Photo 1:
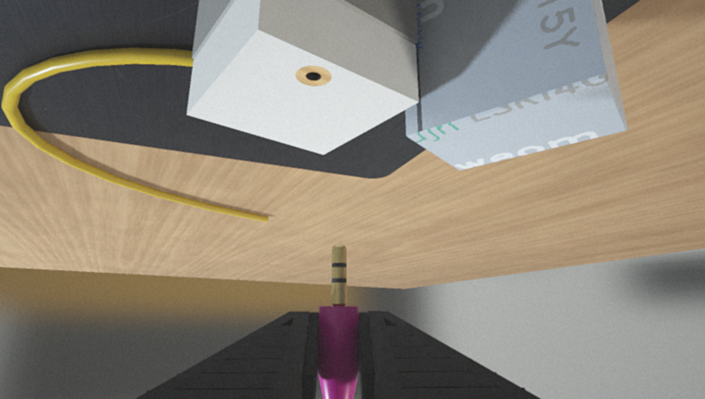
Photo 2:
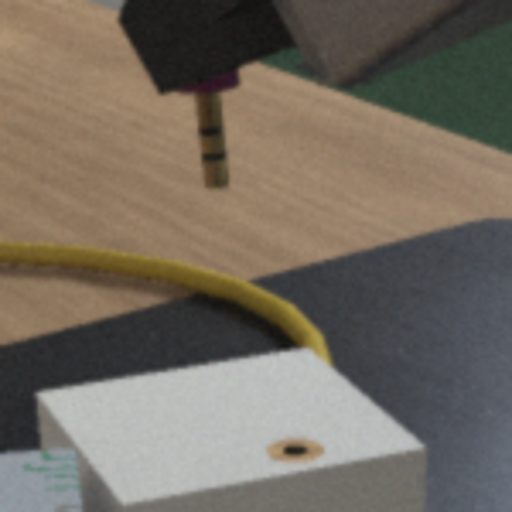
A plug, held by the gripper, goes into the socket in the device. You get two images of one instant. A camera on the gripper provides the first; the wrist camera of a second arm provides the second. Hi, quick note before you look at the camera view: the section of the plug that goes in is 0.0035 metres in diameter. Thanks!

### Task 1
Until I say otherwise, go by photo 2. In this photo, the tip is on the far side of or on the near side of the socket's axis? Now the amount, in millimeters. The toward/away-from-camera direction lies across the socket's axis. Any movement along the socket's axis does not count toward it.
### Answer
Near side, 1.5 mm
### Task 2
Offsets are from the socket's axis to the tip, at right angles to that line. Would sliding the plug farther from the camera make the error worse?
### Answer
No
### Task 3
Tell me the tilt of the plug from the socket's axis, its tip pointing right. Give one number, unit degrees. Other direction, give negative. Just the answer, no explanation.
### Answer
+3.4
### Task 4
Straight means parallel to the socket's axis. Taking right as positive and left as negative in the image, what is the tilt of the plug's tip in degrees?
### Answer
3.4°
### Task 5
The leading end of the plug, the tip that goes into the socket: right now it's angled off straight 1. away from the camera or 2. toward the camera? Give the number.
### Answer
2
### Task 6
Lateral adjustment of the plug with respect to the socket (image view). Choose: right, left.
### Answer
Right
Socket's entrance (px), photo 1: [313, 76]
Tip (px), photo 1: [339, 245]
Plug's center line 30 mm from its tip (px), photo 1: [338, 380]
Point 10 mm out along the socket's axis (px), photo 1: [312, 112]
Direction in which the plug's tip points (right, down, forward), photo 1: [0.00, -0.97, 0.23]
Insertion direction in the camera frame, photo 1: [0.00, -0.96, 0.29]
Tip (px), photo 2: [217, 188]
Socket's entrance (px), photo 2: [295, 450]
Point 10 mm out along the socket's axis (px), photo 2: [293, 389]
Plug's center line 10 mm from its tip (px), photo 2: [209, 116]
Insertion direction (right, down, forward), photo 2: [0.01, 0.87, 0.49]
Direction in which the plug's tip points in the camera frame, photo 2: [0.07, 0.88, 0.46]
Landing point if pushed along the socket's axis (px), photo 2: [228, 456]
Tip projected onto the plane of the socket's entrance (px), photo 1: [340, 93]
